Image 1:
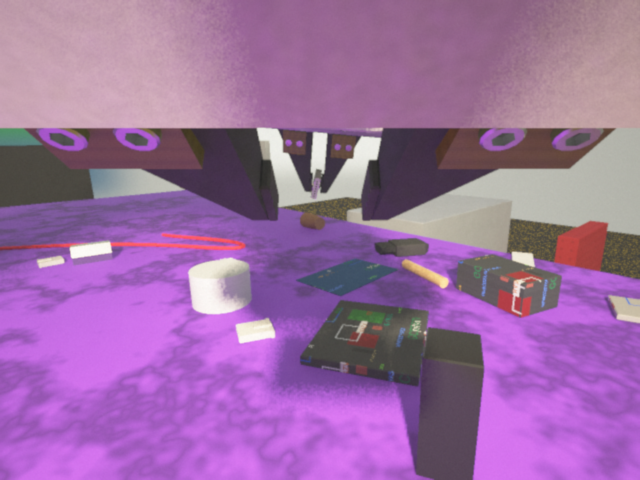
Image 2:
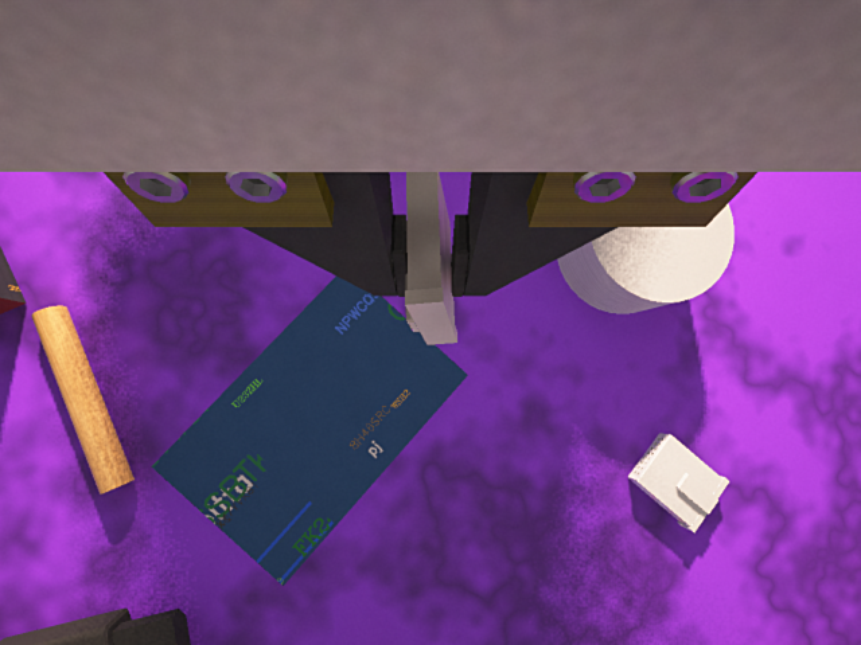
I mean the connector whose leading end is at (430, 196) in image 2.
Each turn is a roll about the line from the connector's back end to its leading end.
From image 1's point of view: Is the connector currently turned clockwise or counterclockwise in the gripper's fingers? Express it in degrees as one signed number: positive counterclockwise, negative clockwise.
-9

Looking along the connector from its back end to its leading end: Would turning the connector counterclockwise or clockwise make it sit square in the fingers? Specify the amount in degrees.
9 deg clockwise

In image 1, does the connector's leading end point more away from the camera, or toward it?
toward
